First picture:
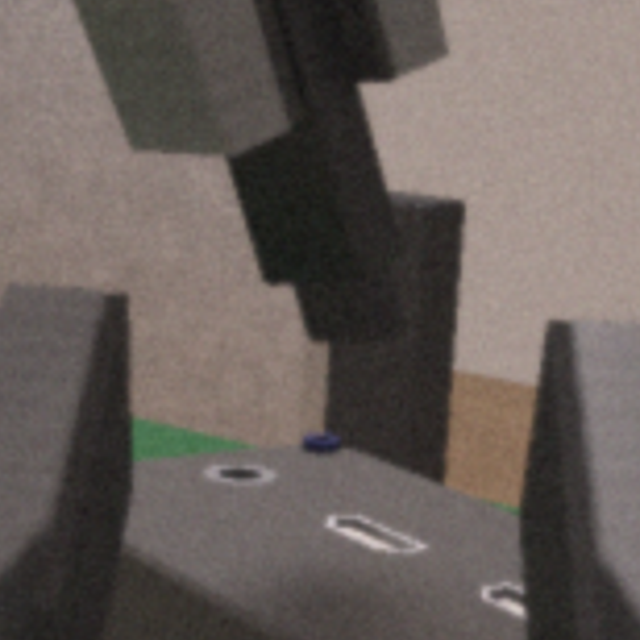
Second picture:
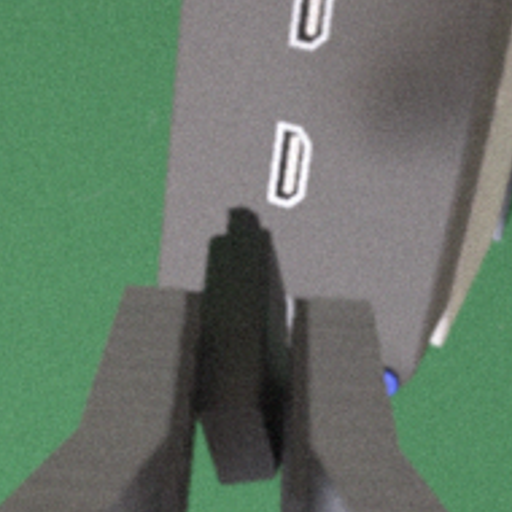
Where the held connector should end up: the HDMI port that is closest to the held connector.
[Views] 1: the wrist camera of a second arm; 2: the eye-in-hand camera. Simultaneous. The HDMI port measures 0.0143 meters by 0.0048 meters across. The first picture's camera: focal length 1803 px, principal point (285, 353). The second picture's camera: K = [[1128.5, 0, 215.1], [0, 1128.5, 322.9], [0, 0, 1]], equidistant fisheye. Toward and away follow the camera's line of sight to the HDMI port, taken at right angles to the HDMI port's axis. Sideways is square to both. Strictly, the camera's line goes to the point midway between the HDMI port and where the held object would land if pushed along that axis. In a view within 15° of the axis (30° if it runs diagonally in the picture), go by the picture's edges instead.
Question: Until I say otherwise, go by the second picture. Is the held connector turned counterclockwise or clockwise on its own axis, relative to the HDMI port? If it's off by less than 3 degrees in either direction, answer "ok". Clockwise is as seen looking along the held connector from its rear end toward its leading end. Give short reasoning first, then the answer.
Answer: Across its leading end, its midline runs from (237, 243) to (265, 239)
Matched to the HDMI port, that would run from (237, 240) to (265, 242)
So it's rolled about 18° counterclockwise
Final answer: Counterclockwise
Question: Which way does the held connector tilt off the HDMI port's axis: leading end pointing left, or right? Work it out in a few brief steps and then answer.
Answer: Leading end at (251, 241)
30 mm back along its center line: (244, 357)
If it were straight, that would be at (170, 331)
The difference has a component of 71.1 px right
At about 7.09 px/mm, that's 71.1 / 7.09 = 10.0 mm
Its rear end leans asin(10.0 / 30) = 19° that way, so its leading end points left
Final answer: Left
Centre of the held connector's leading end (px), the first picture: (353, 336)
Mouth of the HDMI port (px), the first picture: (370, 533)
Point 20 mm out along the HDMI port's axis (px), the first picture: (380, 380)
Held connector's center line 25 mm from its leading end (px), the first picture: (298, 147)
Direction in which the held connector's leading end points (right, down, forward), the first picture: [0.27, 0.90, 0.34]
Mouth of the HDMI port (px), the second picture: (290, 166)
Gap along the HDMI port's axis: 25.4 mm
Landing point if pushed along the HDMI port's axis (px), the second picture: (304, 181)
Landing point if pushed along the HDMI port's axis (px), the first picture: (340, 532)
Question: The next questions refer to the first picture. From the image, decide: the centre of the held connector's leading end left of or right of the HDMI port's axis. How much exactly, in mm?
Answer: Left, 3.8 mm
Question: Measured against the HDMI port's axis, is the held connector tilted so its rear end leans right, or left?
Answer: Left
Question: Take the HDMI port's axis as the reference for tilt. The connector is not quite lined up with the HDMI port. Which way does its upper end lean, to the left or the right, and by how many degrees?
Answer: To the left, 18°
